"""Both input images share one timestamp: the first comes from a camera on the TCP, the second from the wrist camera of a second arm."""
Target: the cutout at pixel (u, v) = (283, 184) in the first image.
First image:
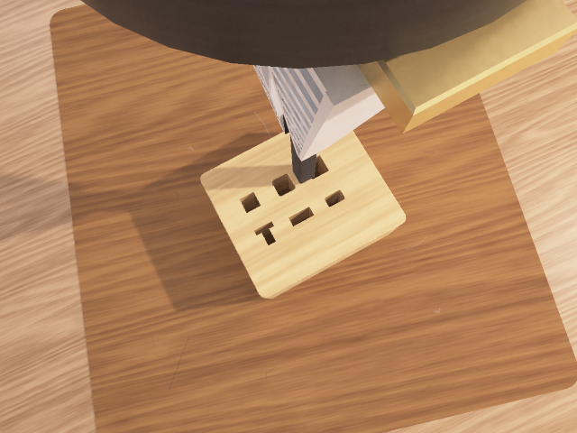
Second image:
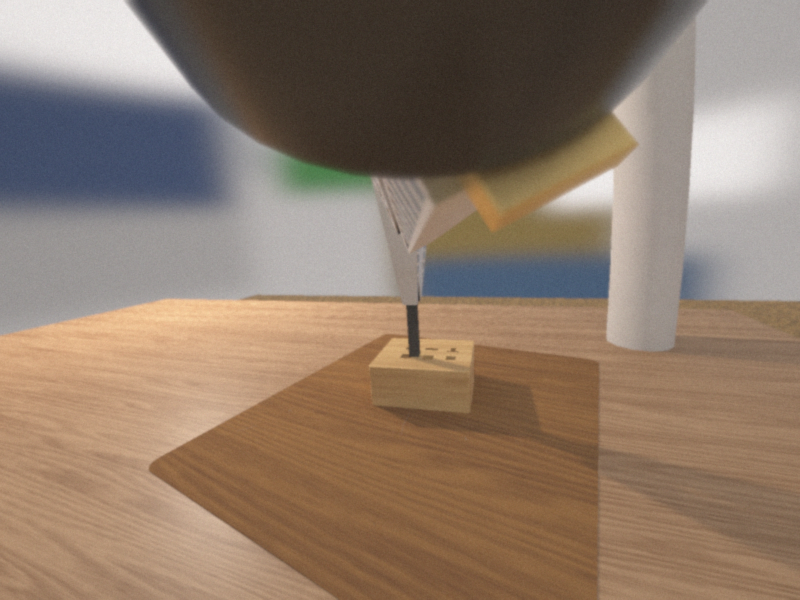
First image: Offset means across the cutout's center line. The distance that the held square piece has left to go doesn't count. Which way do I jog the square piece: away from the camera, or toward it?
toward
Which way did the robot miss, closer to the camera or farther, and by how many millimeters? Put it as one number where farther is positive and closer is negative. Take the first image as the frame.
+4.8 mm
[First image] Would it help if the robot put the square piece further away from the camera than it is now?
No
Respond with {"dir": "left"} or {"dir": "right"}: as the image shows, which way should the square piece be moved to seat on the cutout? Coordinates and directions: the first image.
{"dir": "left"}
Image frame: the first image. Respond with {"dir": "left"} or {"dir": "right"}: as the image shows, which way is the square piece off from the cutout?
{"dir": "right"}
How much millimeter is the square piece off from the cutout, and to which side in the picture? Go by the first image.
10.8 mm to the right
